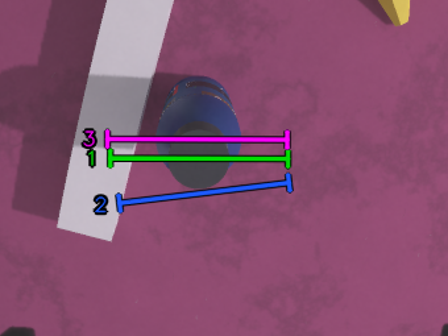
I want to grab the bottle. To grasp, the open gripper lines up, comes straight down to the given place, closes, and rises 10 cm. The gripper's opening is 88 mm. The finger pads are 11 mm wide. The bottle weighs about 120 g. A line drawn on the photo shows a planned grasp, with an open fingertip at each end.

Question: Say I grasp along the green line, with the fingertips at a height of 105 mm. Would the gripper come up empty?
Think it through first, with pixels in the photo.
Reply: Open fingertips: [110, 158] and [288, 158]
Way in: clear.
The fingers overlap it by 21 mm from their tips.
Width at the pads: 27 mm
Once gripped, the pads press on it about 5° from head-on.
Weight: about 120 g
Center of mass: [198, 126], 5 mm horizontally from the middle of where it's gripped
The pads can hold that.
Answer: No
